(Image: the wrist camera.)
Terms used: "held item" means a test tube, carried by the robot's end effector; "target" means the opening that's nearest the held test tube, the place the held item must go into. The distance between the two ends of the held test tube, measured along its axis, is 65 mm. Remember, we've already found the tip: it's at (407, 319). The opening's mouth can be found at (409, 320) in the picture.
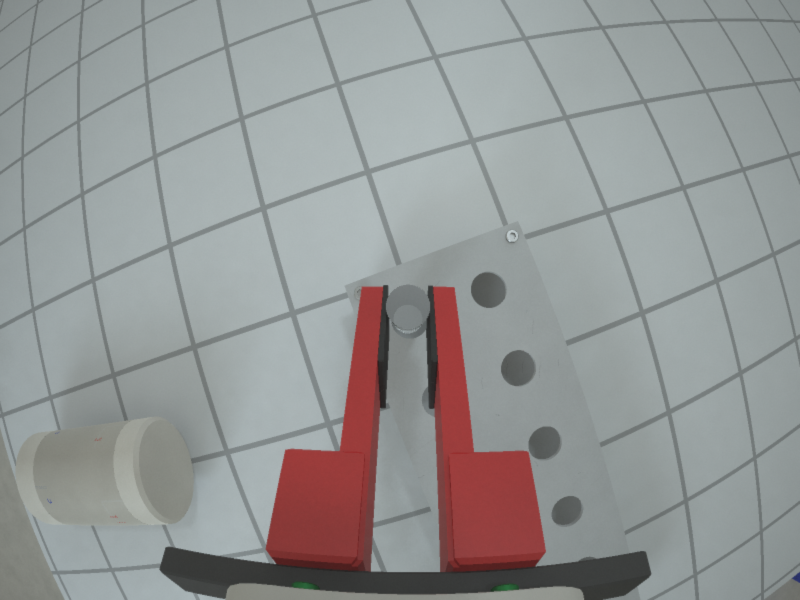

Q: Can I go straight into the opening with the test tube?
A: Yes. It's lined up and straight, so guide it straight in.
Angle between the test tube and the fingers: 43°
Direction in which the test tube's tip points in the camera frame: [0.02, 0.09, 1.00]
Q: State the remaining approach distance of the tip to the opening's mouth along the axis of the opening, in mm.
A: Hard to tell from nearly end-on: about 0 to 17 mm. A side view would settle it.
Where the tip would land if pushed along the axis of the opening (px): (407, 319)
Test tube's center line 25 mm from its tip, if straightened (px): (407, 316)
